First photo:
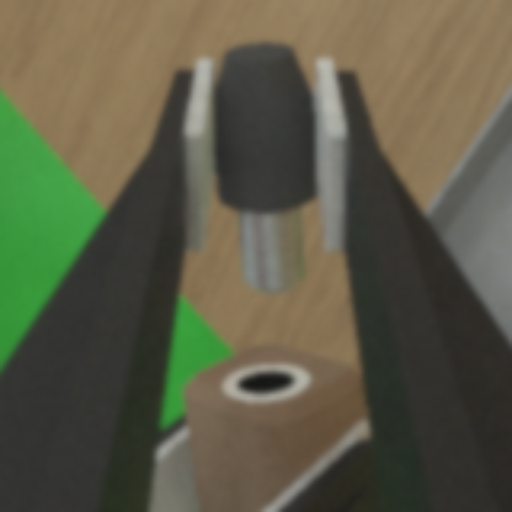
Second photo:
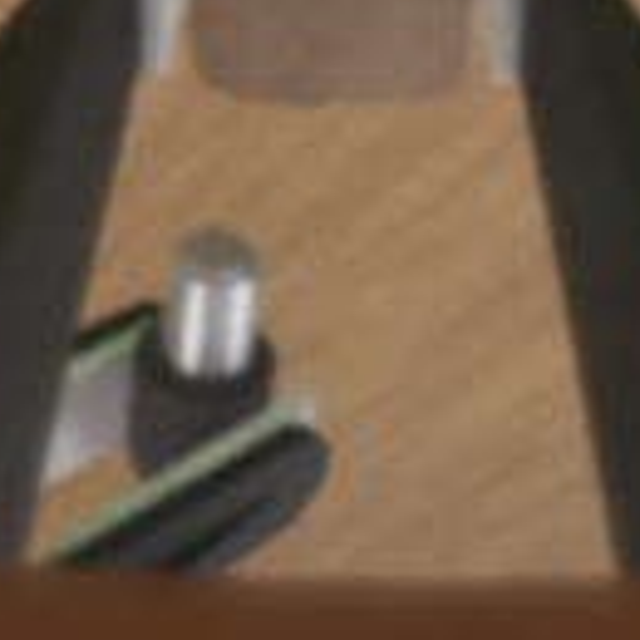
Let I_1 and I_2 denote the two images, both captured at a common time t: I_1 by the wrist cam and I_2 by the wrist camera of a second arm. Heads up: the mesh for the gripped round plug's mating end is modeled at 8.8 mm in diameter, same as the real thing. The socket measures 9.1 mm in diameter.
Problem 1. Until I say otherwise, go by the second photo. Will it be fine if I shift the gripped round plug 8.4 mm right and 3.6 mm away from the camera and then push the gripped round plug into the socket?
Not yet. Tilt the gripped round plug's rear end 6° right and 3° away from the camera, pivoting on its tip. Then make that move, and slide it straight in.
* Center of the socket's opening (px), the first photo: (266, 382)
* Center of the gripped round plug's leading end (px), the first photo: (274, 283)
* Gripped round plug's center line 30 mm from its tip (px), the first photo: (261, 81)
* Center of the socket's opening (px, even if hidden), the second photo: (307, 64)
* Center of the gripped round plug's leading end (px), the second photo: (217, 247)
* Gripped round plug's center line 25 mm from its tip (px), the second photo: (196, 433)
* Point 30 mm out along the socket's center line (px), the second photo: (304, 302)
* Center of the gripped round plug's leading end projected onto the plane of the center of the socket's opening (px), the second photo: (213, 88)
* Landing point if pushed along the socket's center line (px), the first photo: (287, 404)

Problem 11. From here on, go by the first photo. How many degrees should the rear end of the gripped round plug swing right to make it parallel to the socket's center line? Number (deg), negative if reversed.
-1
